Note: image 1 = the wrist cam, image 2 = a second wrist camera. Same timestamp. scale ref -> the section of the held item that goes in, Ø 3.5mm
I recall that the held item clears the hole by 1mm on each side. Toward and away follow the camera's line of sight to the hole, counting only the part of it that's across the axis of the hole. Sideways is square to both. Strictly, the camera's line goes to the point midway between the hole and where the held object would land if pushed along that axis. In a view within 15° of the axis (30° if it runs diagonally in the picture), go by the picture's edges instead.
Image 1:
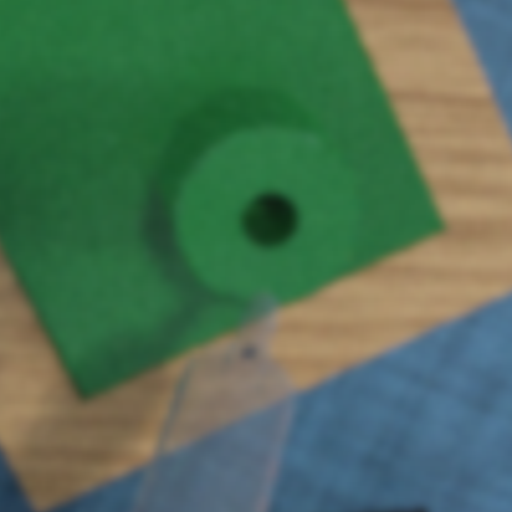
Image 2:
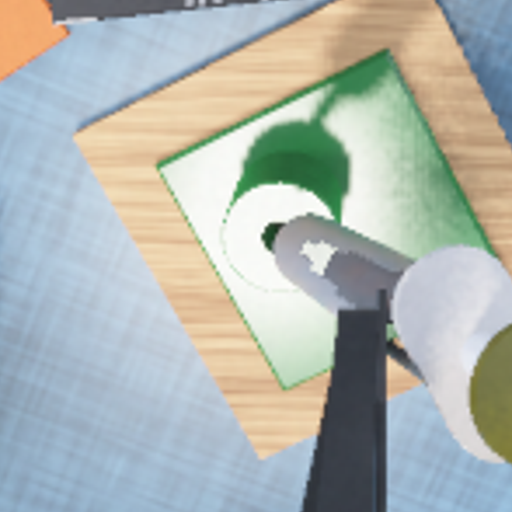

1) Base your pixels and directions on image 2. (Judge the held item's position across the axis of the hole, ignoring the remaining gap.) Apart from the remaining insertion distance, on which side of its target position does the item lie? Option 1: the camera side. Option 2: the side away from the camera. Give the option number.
1
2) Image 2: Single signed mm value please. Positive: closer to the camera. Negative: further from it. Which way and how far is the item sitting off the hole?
4.7
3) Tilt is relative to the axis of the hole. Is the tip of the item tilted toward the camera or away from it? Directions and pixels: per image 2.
away
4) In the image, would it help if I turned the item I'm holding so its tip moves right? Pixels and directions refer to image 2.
Yes
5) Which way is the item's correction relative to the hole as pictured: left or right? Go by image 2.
Left
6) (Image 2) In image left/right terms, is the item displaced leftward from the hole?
No
